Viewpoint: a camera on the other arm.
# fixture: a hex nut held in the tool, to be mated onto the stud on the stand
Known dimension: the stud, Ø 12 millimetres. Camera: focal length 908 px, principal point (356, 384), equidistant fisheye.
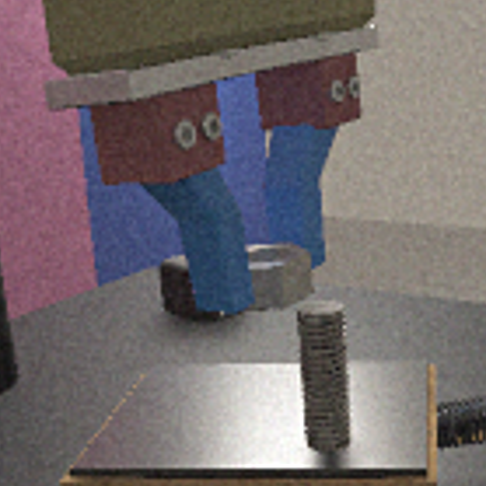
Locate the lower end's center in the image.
(267, 297)

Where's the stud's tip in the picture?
(320, 307)

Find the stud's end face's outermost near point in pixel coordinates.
(321, 314)

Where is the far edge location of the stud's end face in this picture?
(319, 300)

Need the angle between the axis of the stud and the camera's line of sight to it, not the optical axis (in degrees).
74 degrees

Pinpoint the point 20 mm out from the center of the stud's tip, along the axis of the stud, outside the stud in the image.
(315, 223)

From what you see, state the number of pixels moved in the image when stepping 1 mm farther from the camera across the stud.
1.2

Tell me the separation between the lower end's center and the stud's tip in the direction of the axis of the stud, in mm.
2.8 mm

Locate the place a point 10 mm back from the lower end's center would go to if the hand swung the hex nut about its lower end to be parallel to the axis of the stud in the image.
(264, 255)

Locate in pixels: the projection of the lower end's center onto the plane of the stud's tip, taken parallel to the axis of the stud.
(268, 308)

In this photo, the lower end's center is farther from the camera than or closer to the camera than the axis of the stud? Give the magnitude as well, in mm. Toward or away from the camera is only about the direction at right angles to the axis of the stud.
Unclear from this view: probably between 3.0 mm closer and 9.0 mm farther. A closer look or another angle would help.

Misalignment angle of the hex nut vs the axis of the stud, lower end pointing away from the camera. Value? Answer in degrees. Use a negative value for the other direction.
3

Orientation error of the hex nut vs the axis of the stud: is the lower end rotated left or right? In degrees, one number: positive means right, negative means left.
3

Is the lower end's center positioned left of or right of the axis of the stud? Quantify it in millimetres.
Left, 12.1 mm
